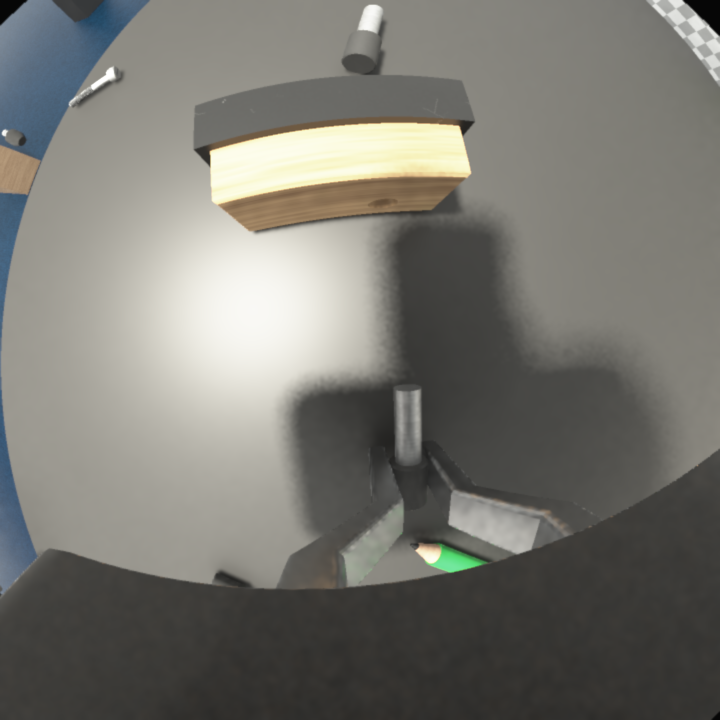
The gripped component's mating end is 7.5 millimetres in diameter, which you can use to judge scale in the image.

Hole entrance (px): (383, 203)
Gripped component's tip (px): (407, 387)
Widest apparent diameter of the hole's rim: 31 px
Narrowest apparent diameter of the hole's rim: 9 px
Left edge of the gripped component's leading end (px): (393, 388)
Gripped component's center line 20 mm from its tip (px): (408, 455)
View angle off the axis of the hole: 72°
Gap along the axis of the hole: 49 mm
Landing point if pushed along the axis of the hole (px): (384, 202)
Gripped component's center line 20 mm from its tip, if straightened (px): (412, 454)

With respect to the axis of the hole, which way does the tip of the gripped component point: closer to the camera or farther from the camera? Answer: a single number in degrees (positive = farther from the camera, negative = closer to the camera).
2

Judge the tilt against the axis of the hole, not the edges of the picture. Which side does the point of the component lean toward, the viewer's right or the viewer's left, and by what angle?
The viewer's right, 4°
